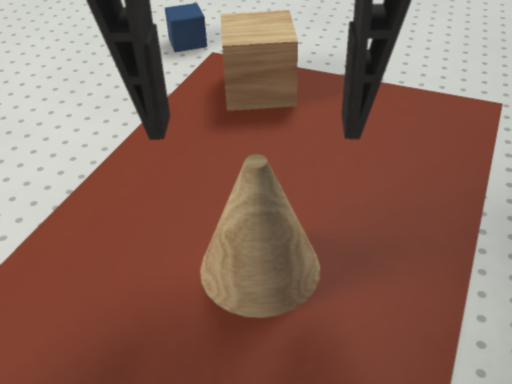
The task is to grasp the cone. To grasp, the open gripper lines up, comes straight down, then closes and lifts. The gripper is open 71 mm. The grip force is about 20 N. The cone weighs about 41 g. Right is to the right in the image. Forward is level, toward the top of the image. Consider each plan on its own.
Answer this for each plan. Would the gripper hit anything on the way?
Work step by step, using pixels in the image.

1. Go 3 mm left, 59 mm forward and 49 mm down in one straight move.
Path of the gripper's tip: (254, 127) to (251, 139)
Height above the table: 78 mm to 29 mm
Nothing is in the way.
Answer: No

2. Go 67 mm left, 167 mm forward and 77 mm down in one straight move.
Path of the gripper's tip: (254, 127) to (164, 85)
Height above the table: 78 mm to 1 mm
After 149 mm, a finger hits the cube at (233, 44).
Answer: Yes

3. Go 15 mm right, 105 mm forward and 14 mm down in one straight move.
Path of the gripper's tip: (254, 127) to (283, 41)
Height above the table: 78 mm to 64 mm
Nothing is in the way.
Answer: No

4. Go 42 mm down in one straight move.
Path of the gripper's tip: (254, 127) to (257, 204)
Height above the table: 78 mm to 36 mm
Nothing is in the way.
Answer: No
